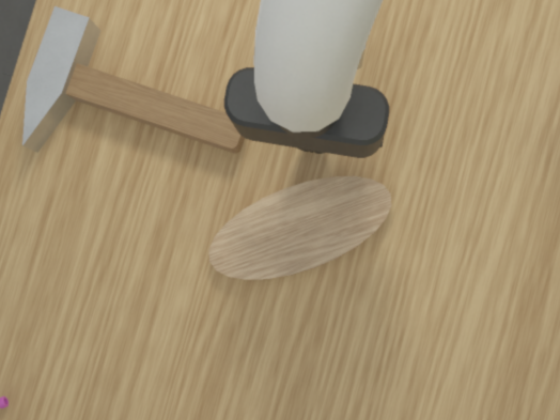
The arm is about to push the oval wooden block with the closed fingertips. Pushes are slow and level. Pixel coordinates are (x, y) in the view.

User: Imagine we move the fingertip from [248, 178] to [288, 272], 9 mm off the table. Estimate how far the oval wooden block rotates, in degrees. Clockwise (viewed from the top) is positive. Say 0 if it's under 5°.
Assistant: -46

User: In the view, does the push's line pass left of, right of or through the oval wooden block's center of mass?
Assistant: Left of it

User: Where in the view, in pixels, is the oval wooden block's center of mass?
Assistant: [300, 228]

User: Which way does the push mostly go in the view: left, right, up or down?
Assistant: down
